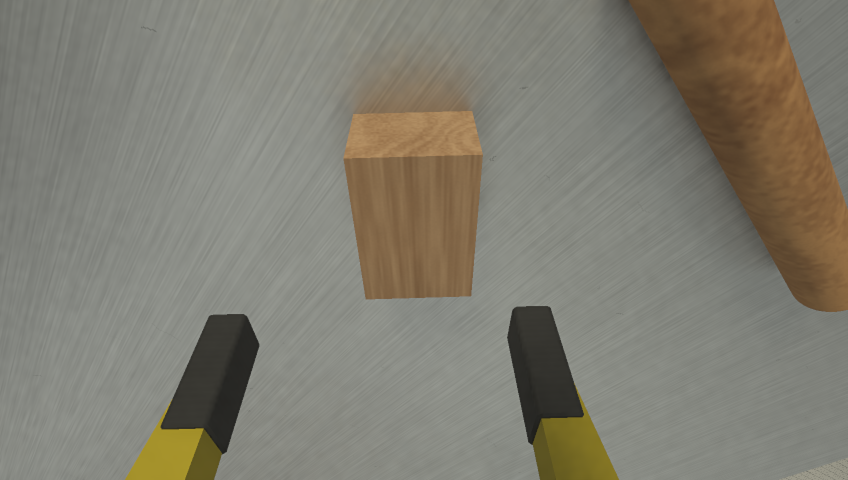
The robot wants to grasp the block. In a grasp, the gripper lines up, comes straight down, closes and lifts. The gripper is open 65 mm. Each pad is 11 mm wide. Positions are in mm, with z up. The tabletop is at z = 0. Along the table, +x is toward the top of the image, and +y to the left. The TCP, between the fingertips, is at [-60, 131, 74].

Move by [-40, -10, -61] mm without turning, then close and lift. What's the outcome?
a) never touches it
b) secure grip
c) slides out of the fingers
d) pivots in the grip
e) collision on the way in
b

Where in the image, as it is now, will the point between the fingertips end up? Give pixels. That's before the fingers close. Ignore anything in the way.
[418, 267]
